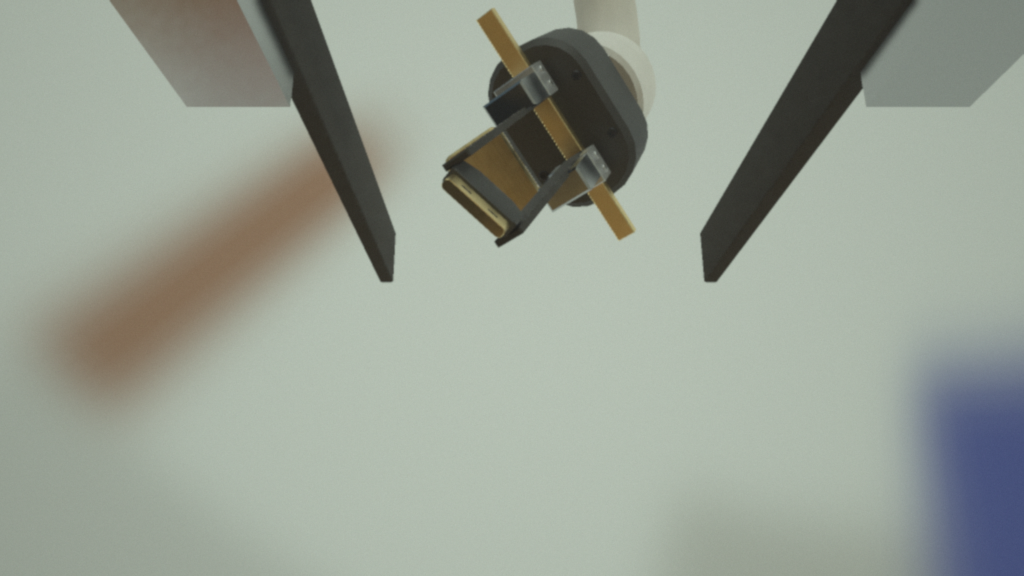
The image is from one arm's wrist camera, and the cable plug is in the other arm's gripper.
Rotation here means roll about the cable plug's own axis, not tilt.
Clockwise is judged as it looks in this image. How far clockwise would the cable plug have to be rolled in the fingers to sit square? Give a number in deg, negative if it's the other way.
15
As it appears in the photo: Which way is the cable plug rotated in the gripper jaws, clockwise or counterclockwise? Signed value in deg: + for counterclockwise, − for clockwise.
15
